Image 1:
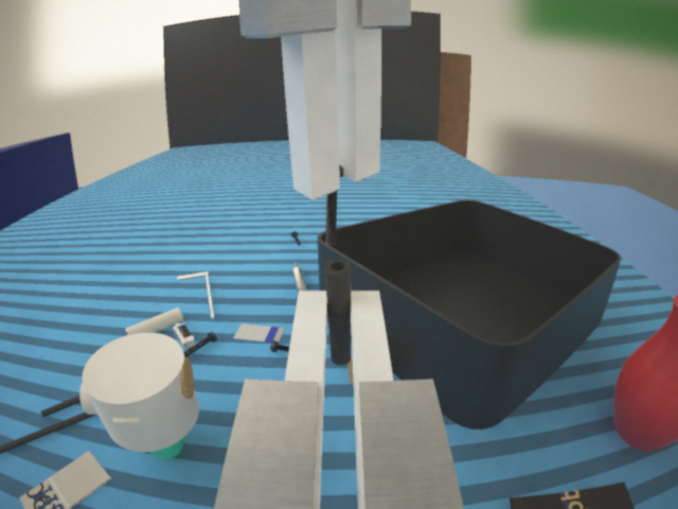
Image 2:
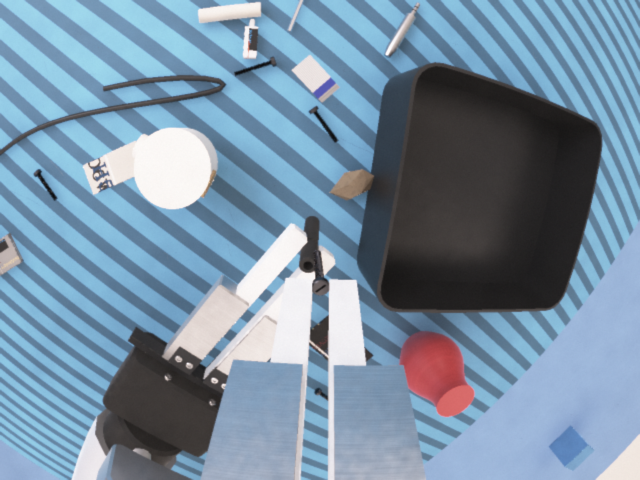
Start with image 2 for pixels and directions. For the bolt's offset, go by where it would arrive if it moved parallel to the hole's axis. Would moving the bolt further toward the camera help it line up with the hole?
No

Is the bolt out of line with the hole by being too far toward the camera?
Yes

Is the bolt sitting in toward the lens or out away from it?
in

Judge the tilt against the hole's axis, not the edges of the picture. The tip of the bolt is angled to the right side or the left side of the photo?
It is angled to the left side.

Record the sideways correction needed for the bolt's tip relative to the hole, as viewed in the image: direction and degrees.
Right, 4°

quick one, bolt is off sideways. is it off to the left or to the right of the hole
to the right
